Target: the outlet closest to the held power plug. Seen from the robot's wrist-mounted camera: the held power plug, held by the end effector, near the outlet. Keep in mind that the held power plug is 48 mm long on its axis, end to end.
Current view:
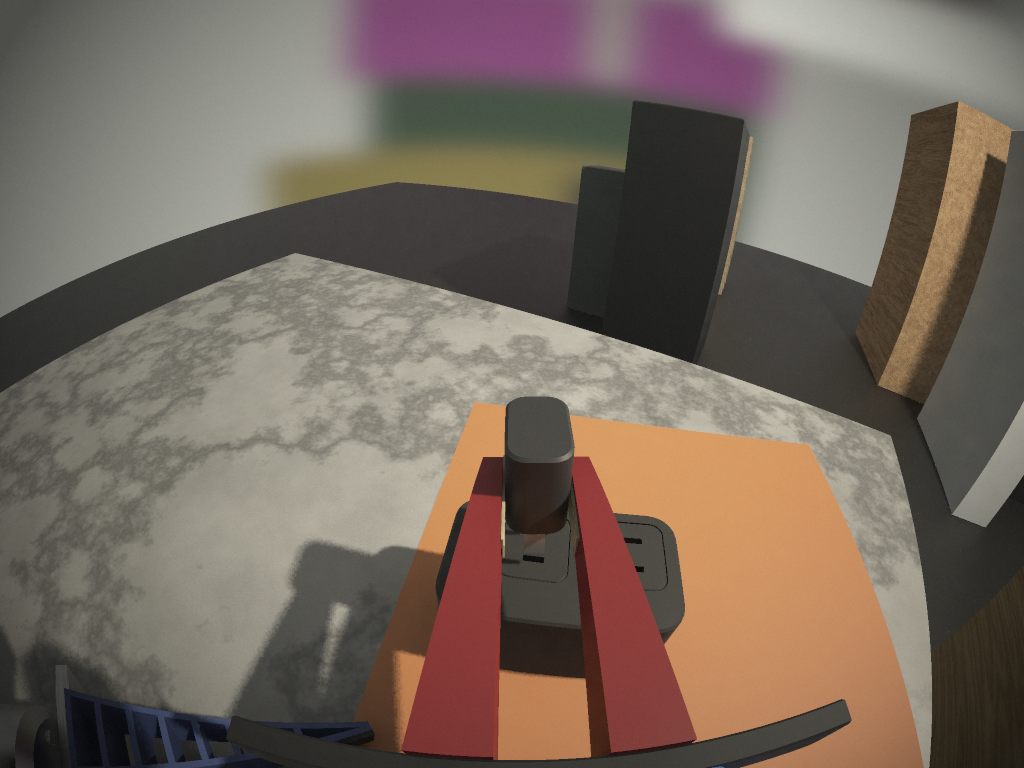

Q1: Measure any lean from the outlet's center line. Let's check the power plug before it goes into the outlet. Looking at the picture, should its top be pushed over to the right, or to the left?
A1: Right
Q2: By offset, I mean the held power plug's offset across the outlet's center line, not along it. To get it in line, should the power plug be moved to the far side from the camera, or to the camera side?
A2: To the far side from the camera, 3 mm.
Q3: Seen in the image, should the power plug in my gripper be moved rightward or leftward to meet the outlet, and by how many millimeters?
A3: Rightward, 1 mm
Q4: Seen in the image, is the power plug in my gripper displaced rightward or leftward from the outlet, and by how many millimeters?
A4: Leftward, 1 mm
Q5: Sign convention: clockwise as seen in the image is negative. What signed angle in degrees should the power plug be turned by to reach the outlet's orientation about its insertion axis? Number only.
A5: -7
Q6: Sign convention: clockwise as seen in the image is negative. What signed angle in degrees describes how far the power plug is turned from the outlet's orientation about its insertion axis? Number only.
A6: 7
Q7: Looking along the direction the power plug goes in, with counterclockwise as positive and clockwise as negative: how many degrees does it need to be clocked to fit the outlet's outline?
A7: -7°
